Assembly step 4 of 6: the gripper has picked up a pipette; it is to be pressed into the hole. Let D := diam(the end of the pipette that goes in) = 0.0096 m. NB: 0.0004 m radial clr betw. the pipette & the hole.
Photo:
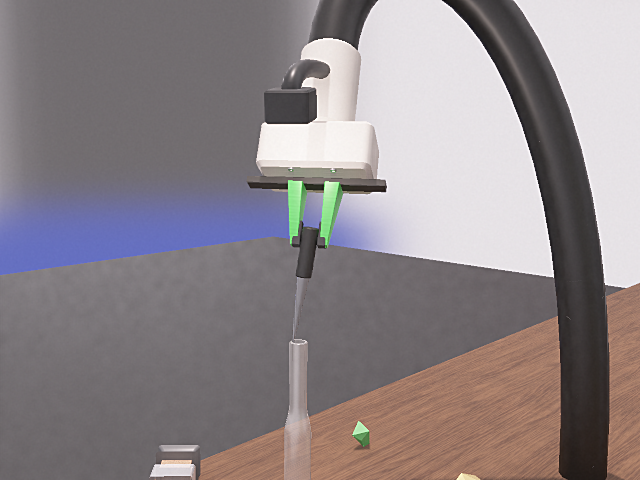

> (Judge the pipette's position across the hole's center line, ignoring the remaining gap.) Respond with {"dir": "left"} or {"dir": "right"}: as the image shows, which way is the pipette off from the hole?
{"dir": "left"}
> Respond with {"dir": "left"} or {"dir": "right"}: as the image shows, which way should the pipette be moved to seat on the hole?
{"dir": "right"}
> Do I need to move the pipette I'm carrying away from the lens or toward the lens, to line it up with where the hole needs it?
I need to move it away from the lens.
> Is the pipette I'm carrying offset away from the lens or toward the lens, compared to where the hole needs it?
It's offset toward the lens.
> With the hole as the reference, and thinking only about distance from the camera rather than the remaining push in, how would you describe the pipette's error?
Closer to the camera than the target
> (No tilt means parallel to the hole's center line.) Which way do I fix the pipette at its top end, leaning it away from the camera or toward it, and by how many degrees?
Toward the camera, 2.9°
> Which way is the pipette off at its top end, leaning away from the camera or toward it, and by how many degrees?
Away from the camera, 2.9°
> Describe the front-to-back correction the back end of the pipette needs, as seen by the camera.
Leaning toward the camera
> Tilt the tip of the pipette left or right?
Right
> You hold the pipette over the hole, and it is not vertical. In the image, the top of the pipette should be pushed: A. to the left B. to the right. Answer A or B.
A
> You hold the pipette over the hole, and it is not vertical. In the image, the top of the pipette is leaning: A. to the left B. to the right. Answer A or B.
B
